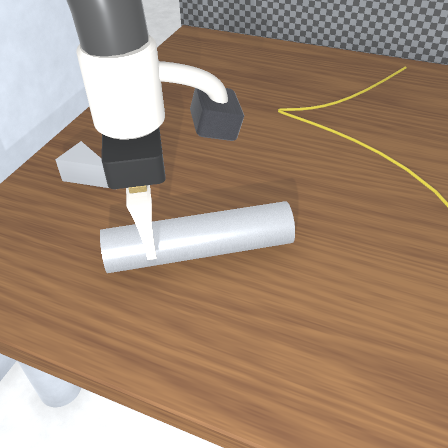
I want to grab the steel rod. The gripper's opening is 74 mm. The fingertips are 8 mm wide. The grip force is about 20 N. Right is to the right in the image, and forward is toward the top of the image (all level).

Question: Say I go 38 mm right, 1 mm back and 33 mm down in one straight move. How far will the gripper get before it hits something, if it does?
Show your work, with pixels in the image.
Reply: Path of the gripper's tip: [149, 227] to [192, 251]
Height above the table: 41 mm to 8 mm
Nothing is in the way.
Answer: All the way
